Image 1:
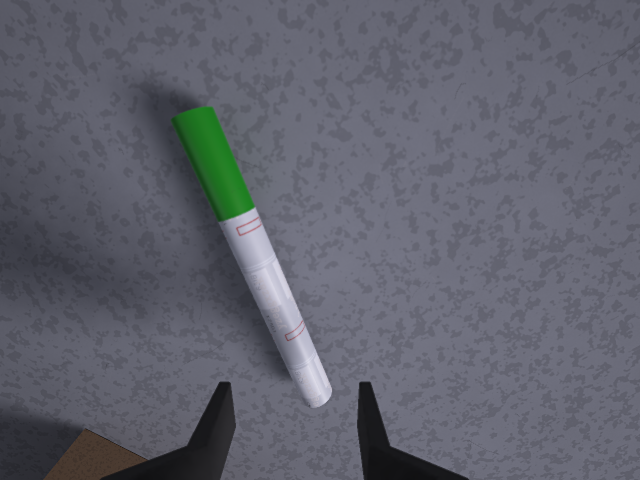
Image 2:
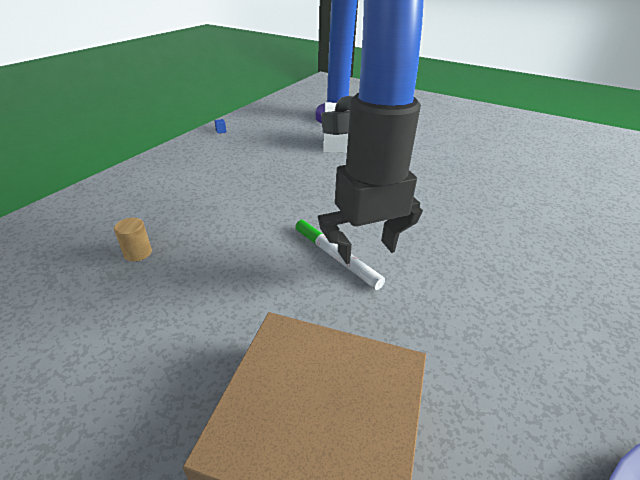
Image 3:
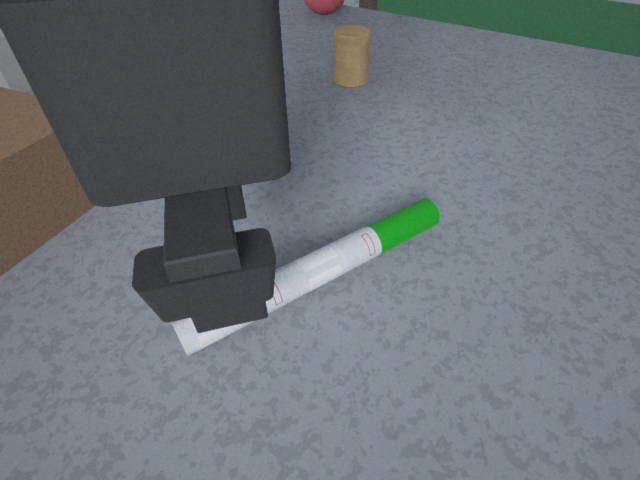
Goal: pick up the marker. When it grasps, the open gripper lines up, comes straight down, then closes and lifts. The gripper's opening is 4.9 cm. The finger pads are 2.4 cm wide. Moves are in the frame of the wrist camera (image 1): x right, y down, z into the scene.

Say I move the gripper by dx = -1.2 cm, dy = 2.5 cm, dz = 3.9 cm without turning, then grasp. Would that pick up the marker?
No.

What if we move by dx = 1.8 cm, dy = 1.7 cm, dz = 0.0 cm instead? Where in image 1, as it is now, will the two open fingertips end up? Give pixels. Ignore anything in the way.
(279, 447) and (403, 447)

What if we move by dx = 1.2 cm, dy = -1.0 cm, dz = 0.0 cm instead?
(265, 378) and (389, 378)

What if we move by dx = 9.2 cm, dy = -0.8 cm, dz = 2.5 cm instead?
(442, 359) and (545, 359)

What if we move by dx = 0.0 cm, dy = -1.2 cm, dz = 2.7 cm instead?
(249, 350) and (350, 350)

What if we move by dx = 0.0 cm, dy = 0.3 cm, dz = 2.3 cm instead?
(247, 385) and (351, 385)

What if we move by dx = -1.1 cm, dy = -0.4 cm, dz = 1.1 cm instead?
(215, 380) and (329, 380)
